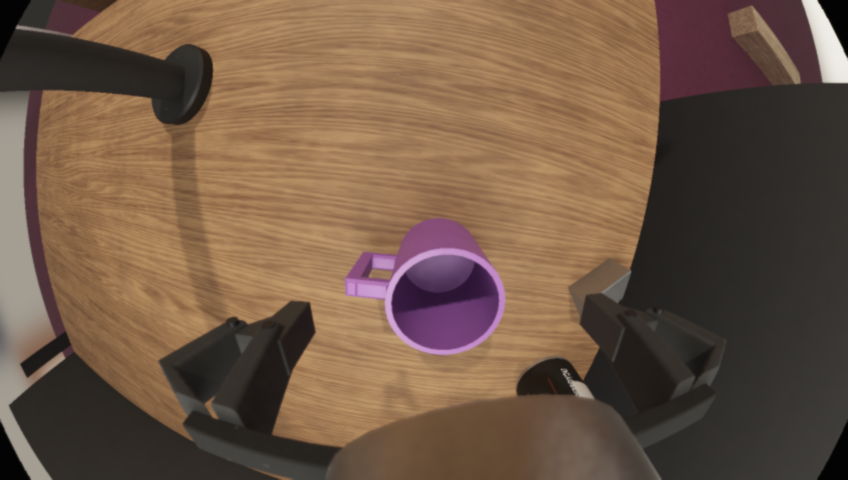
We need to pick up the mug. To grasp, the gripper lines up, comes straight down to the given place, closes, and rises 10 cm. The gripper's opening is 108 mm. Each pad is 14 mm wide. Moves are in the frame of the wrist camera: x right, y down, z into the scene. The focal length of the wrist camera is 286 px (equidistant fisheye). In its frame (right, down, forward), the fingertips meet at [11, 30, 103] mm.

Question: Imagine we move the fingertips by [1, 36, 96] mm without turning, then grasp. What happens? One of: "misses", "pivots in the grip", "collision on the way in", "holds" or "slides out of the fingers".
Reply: slides out of the fingers

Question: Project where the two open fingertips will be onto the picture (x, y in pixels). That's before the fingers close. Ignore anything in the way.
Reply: [366, 331] and [513, 327]
